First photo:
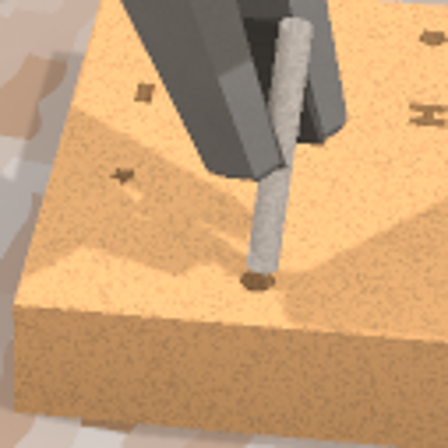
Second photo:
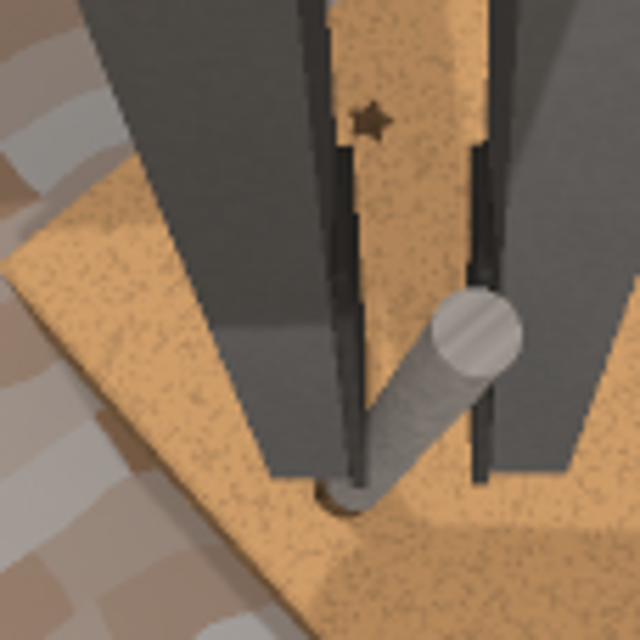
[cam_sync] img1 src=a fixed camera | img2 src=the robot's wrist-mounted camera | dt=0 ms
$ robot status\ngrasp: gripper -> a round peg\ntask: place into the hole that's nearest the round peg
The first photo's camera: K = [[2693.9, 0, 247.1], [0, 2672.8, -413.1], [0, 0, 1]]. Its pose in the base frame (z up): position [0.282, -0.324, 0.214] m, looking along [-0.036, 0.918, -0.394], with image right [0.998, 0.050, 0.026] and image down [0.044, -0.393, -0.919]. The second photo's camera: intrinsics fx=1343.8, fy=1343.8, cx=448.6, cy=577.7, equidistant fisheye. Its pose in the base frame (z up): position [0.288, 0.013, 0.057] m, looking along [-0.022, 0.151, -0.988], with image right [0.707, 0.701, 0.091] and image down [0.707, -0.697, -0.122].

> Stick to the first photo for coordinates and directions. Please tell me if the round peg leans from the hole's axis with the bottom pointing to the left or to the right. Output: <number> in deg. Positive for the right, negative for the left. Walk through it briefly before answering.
Bottom at [262, 265]
30 mm back along its center line: [285, 101]
If it were straight, that would be at [267, 109]
The difference has a component of 17.6 px to the right
At about 6.36 px/mm, that's 17.6 / 6.36 = 2.8 mm
Its rear end leans asin(2.8 / 30) = 5° that way, so its bottom points to the left
Answer: -5

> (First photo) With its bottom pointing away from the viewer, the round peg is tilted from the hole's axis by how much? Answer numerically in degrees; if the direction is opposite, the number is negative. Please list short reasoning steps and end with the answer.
If it were straight, the round peg would be seen about 53° from end-on
It's seen about 58° from end-on
Its rear end leans 58 - 53 = 5° away from the viewer, so its bottom points toward the viewer
Answer: -5
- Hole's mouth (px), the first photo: [257, 280]
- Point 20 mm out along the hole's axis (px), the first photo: [261, 178]
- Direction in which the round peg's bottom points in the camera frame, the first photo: [-0.12, 0.94, 0.31]
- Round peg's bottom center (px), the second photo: [356, 481]
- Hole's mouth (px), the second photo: [345, 487]
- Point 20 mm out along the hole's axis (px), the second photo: [349, 436]
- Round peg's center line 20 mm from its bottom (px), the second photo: [399, 428]
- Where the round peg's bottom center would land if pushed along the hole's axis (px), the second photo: [356, 487]
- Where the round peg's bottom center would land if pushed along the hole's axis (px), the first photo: [262, 278]
